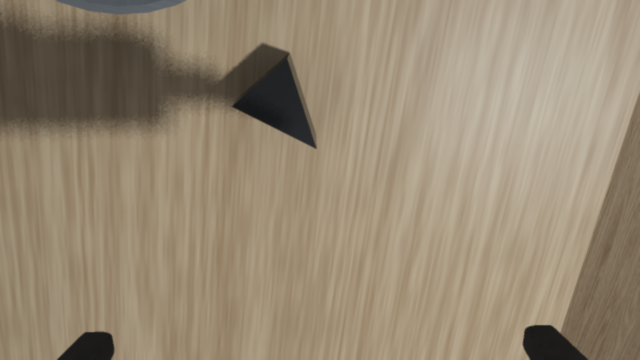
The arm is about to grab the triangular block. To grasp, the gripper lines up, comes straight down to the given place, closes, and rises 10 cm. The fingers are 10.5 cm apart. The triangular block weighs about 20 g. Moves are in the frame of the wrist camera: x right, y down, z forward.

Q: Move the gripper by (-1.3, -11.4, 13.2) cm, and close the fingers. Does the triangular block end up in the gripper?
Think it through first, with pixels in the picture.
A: Open fingertips: (191, 38) and (395, 36)
Their height above the table: 0.6 cm
Way in: clear.
Between the pads: nothing. They close 0.4 cm to the side of it.
Answer: No

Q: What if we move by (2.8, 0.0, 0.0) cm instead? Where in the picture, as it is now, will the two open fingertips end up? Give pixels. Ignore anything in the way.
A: (221, 343) and (630, 337)

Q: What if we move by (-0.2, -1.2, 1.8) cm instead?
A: (131, 281) and (491, 276)
